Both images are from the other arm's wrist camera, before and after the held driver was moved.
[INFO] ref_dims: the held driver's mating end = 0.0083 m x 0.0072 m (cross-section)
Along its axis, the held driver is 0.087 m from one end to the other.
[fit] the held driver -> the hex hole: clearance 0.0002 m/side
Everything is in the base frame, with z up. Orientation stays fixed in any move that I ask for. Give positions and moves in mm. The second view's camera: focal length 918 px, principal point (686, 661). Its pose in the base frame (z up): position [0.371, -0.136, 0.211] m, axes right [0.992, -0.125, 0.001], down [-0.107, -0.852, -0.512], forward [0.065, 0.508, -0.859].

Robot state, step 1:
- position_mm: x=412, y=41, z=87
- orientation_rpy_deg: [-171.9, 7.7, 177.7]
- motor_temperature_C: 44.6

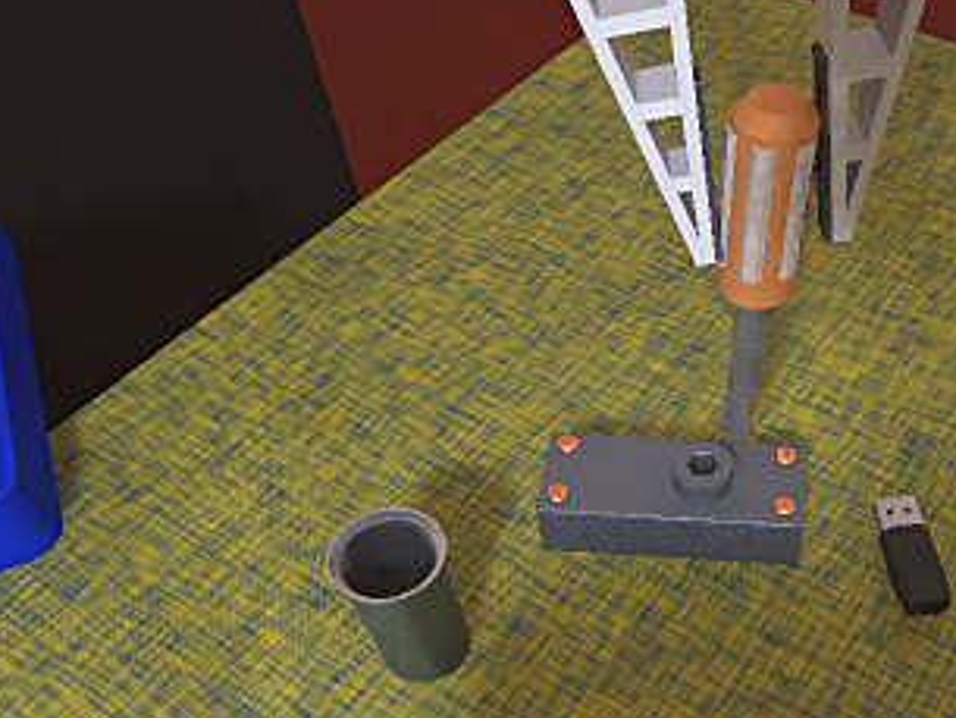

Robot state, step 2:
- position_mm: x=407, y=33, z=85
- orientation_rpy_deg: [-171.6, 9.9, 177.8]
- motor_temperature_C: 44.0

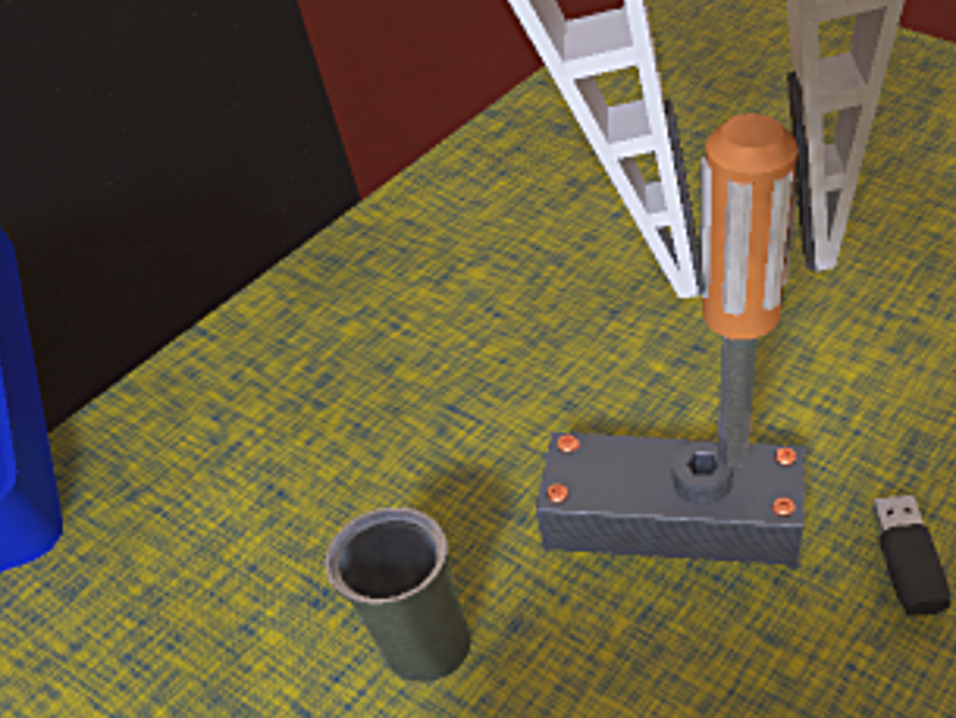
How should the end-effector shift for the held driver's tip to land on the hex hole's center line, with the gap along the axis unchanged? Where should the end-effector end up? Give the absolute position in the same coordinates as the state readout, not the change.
x=399, y=34, z=85

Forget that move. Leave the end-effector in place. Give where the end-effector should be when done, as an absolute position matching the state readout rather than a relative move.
x=407, y=33, z=85

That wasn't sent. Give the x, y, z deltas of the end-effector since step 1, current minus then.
x=-5, y=-8, z=-2
